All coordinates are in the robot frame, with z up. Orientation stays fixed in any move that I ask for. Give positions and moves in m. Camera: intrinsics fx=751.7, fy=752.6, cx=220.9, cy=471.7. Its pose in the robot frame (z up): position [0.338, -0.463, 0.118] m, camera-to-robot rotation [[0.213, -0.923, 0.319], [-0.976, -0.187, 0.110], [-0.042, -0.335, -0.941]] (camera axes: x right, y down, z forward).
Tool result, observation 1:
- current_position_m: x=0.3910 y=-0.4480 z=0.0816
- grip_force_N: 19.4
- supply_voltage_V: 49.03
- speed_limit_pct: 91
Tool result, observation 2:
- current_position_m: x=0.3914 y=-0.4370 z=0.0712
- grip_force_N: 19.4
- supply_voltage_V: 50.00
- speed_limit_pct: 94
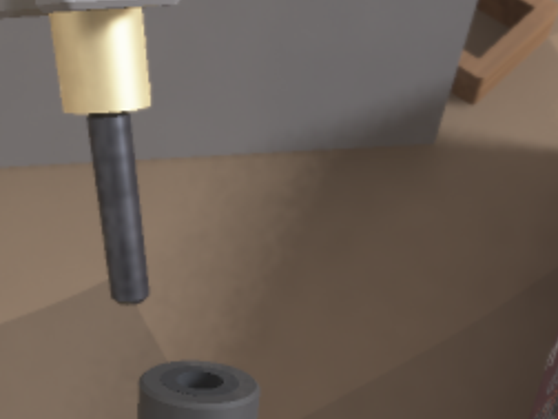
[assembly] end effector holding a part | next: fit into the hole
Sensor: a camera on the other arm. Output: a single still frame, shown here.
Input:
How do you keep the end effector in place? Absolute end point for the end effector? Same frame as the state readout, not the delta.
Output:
x=0.3914 y=-0.4370 z=0.0712
